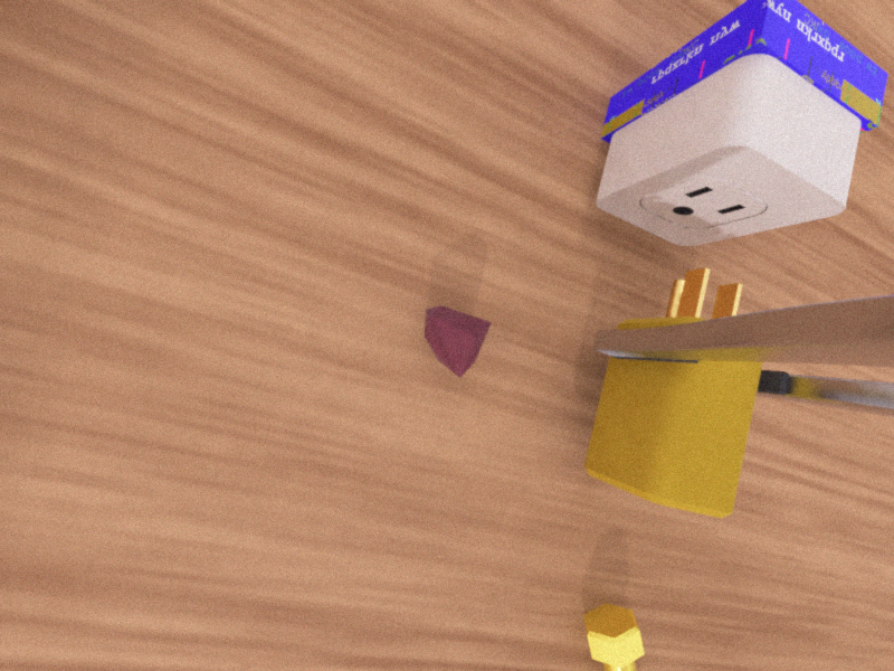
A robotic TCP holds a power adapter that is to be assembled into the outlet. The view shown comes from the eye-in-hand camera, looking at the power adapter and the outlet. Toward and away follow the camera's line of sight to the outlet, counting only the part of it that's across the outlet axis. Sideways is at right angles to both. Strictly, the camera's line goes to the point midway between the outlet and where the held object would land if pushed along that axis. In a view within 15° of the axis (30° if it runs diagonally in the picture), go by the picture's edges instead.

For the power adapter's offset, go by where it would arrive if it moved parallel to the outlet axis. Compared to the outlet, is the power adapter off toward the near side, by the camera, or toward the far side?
Toward the far side, 3.4 mm.

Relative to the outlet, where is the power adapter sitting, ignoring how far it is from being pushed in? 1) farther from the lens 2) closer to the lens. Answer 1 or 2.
1

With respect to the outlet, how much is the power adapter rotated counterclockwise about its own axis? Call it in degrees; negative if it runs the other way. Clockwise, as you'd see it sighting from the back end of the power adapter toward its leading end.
0

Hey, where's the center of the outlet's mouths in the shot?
(699,205)

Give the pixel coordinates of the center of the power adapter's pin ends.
(699,278)

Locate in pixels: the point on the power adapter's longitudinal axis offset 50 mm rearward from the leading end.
(661,448)

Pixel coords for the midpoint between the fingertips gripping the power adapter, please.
(655,362)

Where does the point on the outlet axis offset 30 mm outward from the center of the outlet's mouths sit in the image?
(677,303)

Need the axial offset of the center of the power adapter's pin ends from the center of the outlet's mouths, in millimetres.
20.8 mm

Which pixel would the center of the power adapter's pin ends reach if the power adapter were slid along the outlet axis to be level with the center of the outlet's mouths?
(713,212)

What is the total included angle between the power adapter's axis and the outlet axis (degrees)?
0°
